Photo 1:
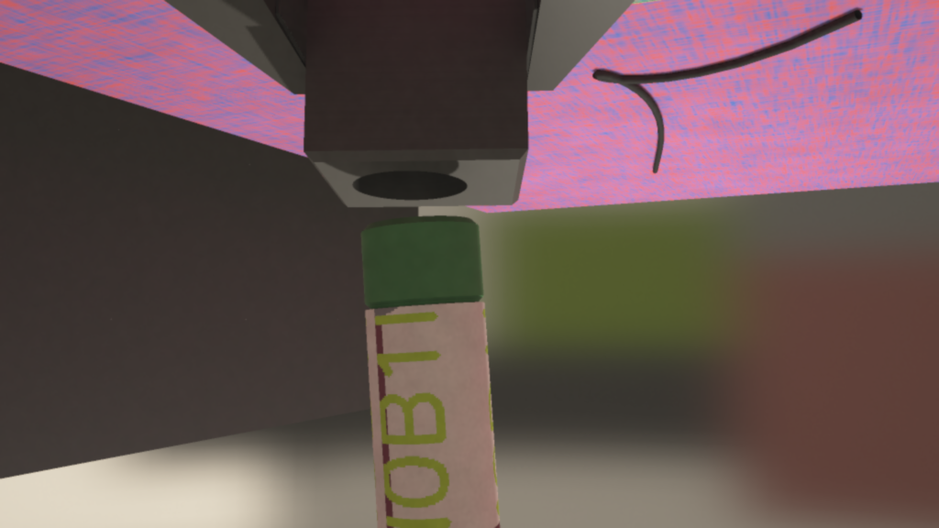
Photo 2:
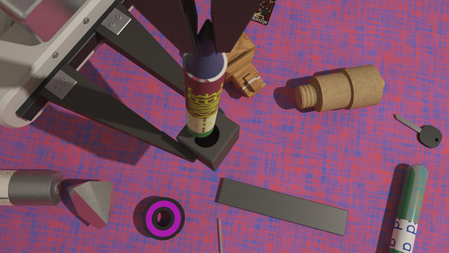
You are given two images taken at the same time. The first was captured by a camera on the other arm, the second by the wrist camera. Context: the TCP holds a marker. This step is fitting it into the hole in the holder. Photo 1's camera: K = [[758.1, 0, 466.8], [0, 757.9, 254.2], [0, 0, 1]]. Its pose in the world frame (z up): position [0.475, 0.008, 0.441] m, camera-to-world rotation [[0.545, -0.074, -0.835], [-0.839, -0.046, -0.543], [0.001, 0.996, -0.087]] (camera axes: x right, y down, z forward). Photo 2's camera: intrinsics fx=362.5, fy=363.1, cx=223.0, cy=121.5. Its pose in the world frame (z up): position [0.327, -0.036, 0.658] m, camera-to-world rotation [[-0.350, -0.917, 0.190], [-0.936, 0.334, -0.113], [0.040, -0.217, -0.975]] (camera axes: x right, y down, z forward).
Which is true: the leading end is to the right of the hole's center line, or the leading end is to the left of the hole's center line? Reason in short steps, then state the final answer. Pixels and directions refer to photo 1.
Leading end at (419, 223), hole at (410, 186)
Gap along the axis ≈ 7.2 mm
Pushed straight in, it lands at (419, 177)
Its miss has a component of 9.7 px right
Scale that way ≈ 6.39 px/mm
Offset = 9.7 / 6.39 = 1.5 mm
=> right
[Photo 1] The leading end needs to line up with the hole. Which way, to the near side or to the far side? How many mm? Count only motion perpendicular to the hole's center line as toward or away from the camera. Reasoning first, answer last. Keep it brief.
Photo 1: leading end at (419, 223), hole at (410, 186)
Photo 2: leading end at (200, 124), hole at (205, 134)
Let g be the gap along the axis, d the offset away from photo 1's camera, and s the offset to the right in photo 1
s ≈ 1.5 mm
In photo 1 it looks 5.6 mm out along the axis: 0.97 g + 0.25 d = 5.6
In photo 2 it looks 6.9 mm out along the axis: 0.25 g - 0.81 d + 0.53 s = 6.9
Solving: g = 7.1 mm, d = -5.3 mm
=> 5.3 mm to the far side
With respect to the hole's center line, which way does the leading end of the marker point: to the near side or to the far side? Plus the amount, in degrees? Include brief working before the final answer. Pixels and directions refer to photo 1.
If it were straight, the marker would be seen about 78° from end-on
It's seen about 82° from end-on
Its back end leans 82 - 78 = 4° to the far side, so its leading end points to the near side
=> 4° to the near side
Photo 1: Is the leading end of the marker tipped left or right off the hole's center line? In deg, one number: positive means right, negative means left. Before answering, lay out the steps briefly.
Leading end at (419, 223)
30 mm back along its center line: (432, 423)
If it were straight, that would be at (419, 425)
The difference has a component of 13.4 px right
At about 6.82 px/mm, that's 13.4 / 6.82 = 2.0 mm
Its back end leans asin(2.0 / 30) = 4° that way, so its leading end points left
=> -4
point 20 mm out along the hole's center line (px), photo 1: (409, 311)
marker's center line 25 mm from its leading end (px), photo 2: (201, 113)
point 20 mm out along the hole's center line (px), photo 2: (203, 126)
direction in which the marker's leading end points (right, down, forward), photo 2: [-0.08, 0.27, 0.96]
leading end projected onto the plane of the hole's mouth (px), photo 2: (201, 127)
